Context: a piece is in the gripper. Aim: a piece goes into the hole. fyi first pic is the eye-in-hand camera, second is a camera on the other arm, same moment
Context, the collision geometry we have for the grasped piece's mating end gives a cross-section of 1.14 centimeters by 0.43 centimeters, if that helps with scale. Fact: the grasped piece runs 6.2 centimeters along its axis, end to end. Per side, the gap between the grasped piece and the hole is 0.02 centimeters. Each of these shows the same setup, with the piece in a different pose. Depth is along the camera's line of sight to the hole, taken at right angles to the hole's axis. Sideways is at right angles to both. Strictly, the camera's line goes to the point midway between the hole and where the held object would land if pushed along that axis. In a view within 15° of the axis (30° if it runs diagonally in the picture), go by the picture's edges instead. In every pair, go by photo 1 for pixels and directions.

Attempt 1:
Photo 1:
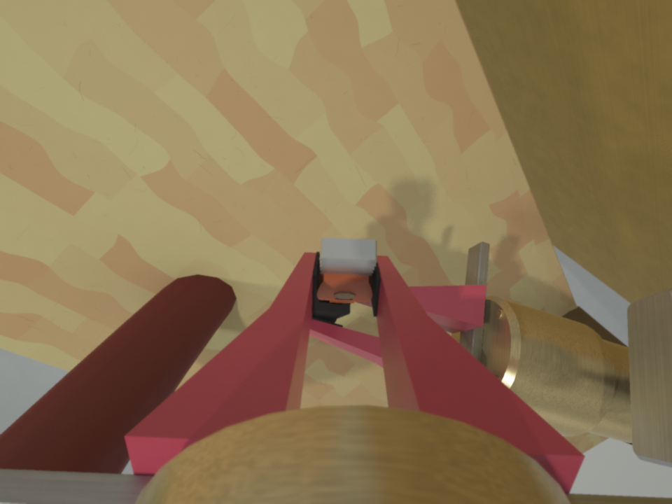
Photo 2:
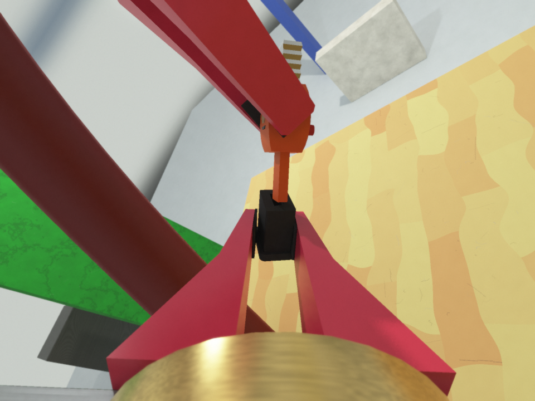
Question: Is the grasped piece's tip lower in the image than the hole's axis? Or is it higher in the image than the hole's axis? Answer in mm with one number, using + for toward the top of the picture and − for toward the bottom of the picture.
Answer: -2.4
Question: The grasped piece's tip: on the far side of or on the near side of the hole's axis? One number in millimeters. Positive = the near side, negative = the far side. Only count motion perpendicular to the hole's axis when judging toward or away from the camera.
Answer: -4.1
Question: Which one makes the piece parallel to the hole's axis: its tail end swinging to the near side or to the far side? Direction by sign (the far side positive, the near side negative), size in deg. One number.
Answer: +16
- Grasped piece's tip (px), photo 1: (342, 298)
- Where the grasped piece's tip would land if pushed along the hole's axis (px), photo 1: (340, 299)

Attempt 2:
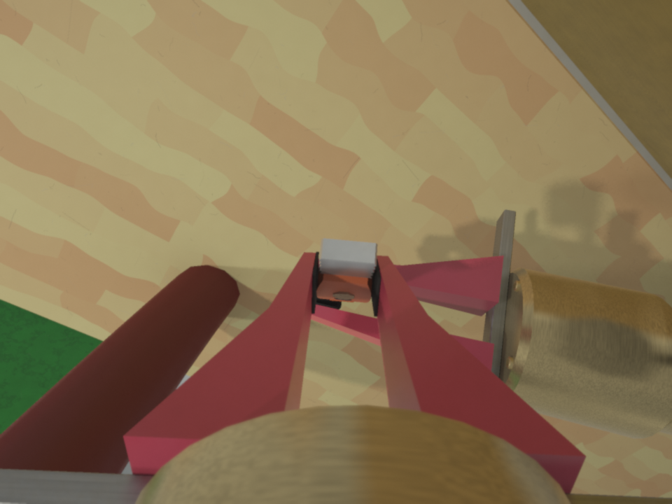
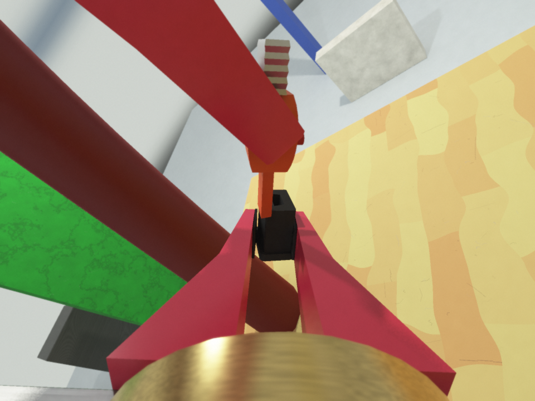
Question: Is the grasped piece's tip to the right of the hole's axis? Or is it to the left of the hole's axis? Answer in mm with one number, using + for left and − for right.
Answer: -10.8
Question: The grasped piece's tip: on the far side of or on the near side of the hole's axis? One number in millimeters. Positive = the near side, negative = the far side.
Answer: +8.1
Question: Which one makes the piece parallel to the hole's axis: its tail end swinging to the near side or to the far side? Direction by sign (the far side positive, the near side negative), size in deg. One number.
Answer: +1
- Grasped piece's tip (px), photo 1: (342, 297)
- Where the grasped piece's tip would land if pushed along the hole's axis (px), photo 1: (342, 297)

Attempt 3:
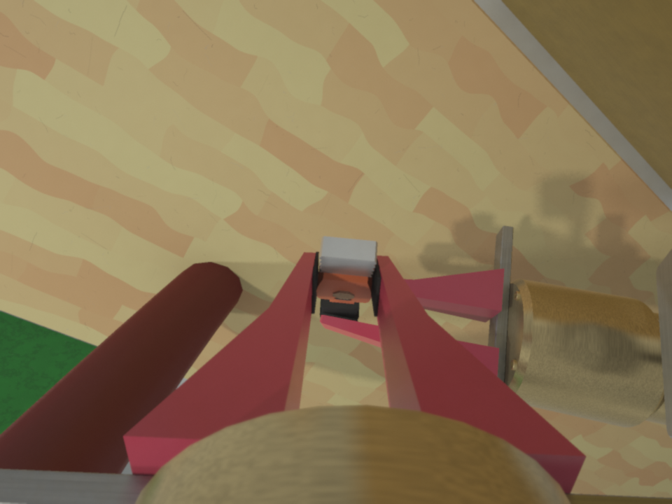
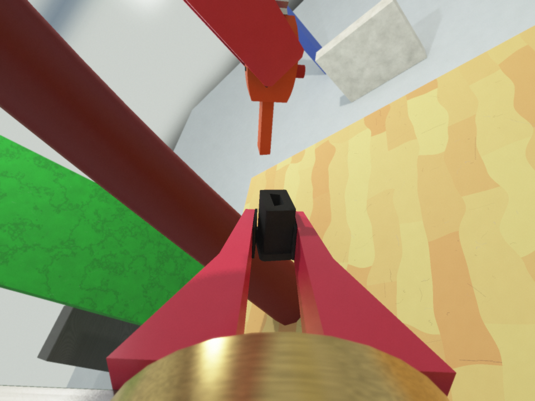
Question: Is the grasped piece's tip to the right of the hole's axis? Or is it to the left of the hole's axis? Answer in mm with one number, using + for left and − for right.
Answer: +0.3
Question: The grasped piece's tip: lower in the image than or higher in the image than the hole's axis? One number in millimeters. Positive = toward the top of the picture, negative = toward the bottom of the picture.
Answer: -7.3
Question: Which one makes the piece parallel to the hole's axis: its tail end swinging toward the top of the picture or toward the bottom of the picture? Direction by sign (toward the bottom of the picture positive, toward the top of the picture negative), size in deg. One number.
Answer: 0
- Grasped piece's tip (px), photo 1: (342, 298)
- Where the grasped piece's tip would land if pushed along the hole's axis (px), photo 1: (340, 309)

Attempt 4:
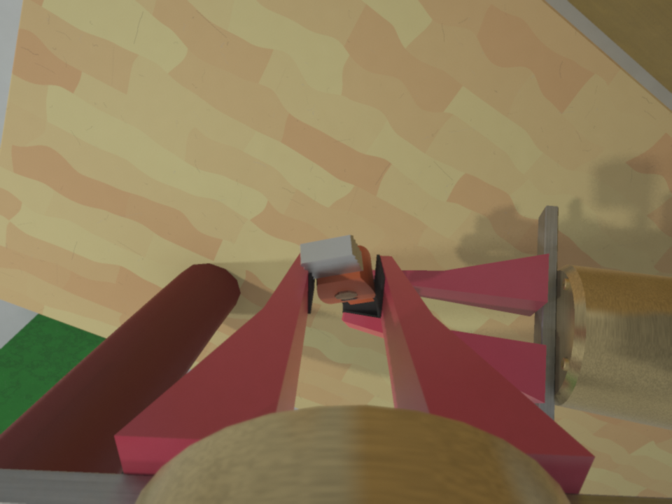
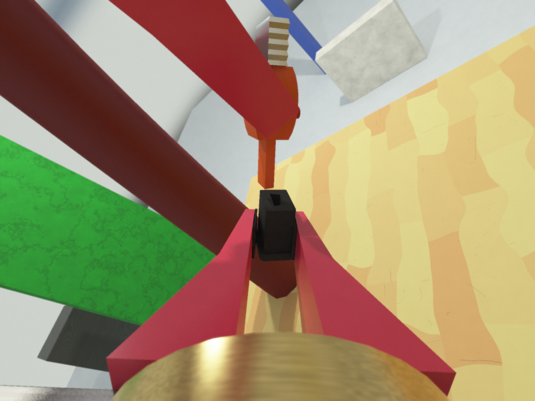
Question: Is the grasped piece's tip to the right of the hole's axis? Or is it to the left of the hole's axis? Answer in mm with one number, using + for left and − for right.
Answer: +0.7
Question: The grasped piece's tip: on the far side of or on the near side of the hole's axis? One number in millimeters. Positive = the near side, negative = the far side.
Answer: +5.4
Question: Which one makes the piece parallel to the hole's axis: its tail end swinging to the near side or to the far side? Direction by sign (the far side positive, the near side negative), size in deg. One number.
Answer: -1
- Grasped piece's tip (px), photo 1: (361, 298)
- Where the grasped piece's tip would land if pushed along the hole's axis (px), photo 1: (362, 302)

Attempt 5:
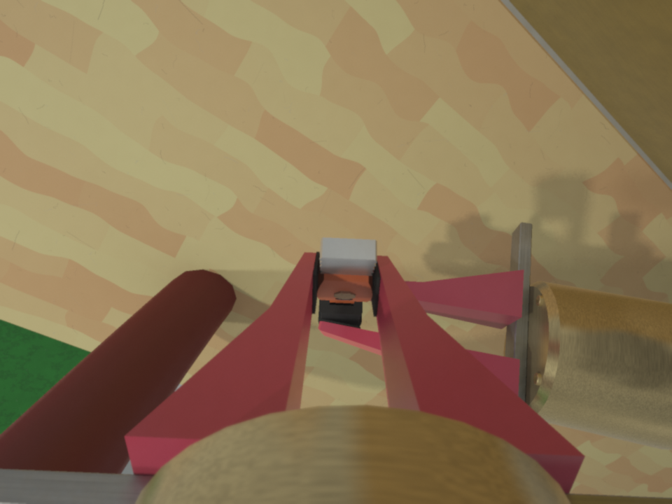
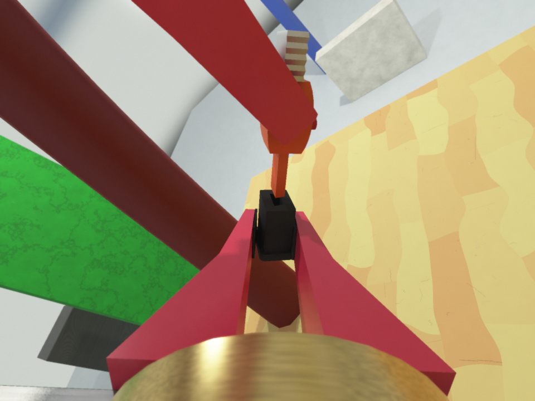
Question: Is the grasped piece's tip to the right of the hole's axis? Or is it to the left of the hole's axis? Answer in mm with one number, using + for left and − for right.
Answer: 0.0
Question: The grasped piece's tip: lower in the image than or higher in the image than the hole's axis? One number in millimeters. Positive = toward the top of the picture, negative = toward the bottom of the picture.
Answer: 0.0
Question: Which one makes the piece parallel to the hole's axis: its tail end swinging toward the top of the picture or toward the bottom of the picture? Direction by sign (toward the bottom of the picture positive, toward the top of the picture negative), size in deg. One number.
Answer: 0
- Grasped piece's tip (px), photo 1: (342, 298)
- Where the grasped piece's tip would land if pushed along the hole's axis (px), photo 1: (341, 300)

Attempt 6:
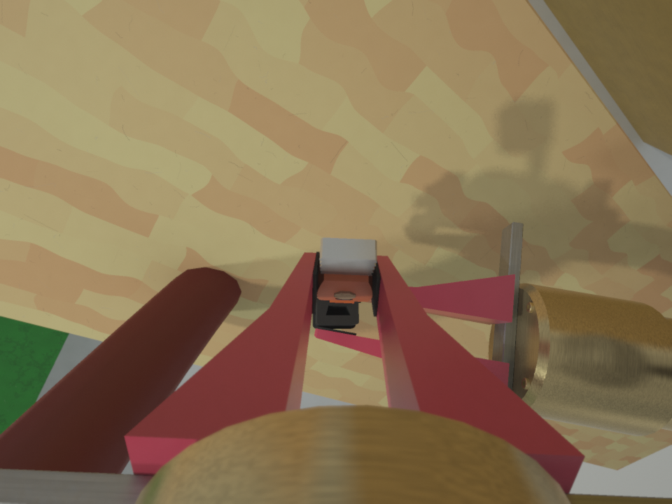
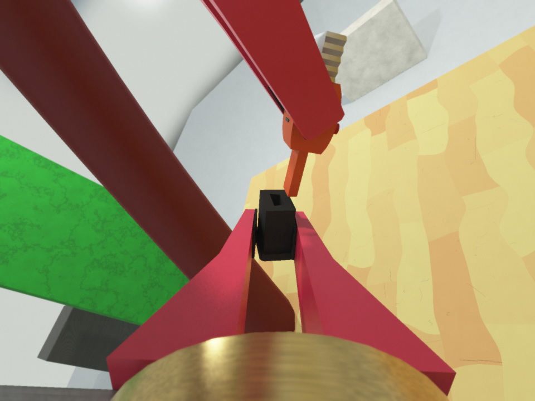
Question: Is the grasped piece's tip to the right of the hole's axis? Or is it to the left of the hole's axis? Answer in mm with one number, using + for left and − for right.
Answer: -1.5
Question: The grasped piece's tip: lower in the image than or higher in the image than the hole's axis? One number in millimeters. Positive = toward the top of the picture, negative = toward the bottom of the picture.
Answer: +5.2
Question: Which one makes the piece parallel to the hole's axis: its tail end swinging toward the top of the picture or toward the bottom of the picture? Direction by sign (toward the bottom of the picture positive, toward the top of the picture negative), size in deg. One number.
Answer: +9
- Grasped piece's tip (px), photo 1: (341, 298)
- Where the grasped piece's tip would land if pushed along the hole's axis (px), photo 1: (341, 299)
